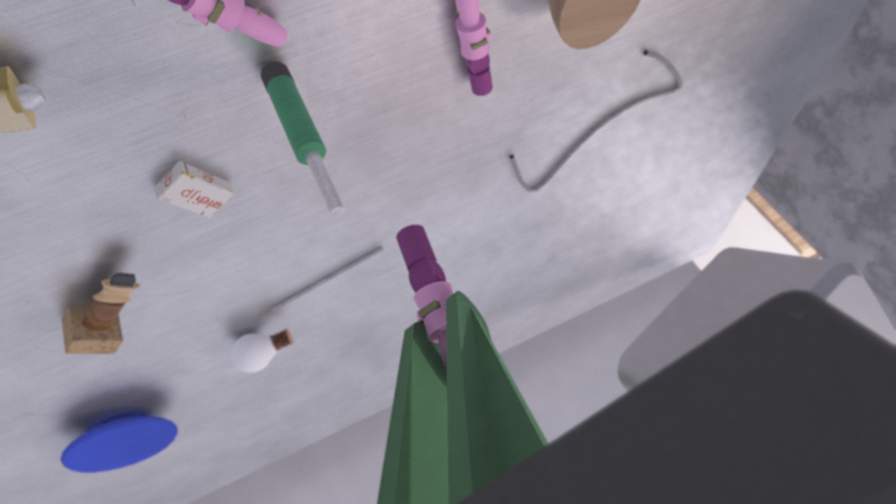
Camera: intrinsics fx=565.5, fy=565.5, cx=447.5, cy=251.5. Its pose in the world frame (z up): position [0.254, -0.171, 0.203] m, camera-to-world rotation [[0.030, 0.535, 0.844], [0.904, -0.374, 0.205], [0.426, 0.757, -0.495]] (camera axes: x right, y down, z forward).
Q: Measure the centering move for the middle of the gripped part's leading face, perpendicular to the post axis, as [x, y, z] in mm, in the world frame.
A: [-12.3, -21.2, 0.0]
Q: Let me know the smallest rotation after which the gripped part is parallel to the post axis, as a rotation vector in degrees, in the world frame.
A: [-6, -3, 0]
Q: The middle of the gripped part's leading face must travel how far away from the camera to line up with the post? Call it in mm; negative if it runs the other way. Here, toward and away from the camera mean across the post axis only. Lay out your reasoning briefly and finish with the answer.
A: Leading end at [410, 233], post at [338, 212]
Gap along the axis ≈ 10.8 mm
Pushed straight on, it lands at [398, 211]
Its miss has a component of 25.4 px away from the camera
Scale that way ≈ 1.69 px/mm
Offset = 25.4 / 1.69 = 15.0 mm
Answer: -15.0
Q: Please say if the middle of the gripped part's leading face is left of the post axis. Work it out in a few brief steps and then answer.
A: Leading end at [410, 233], post at [338, 212]
Gap along the axis ≈ 10.8 mm
Pushed straight on, it lands at [398, 211]
Its miss has a component of 54.6 px right
Scale that way ≈ 2.81 px/mm
Offset = 54.6 / 2.81 = 19.4 mm
Answer: no
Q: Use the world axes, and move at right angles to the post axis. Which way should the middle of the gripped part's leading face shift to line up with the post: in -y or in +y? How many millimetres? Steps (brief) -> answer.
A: Move right ≈ -19.4 mm, along [-0.13, 0.99, 0.00]
Move away from the camera ≈ -15.0 mm, along [0.99, 0.13, 0.00]
y: -19.4 × 0.99 + -15.0 × 0.13 = -21.2 mm
Answer: -y, 21.2 mm
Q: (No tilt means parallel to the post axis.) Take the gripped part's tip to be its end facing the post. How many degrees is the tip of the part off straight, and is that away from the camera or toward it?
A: 2°, toward the camera
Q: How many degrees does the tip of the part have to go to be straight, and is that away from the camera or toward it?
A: 2°, away from the camera
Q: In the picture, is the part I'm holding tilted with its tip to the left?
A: No
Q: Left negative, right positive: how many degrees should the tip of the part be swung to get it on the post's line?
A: -6°
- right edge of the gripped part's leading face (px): [424, 227]
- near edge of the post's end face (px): [335, 208]
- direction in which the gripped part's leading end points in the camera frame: [-0.34, -0.81, 0.47]
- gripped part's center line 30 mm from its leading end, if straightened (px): [445, 299]
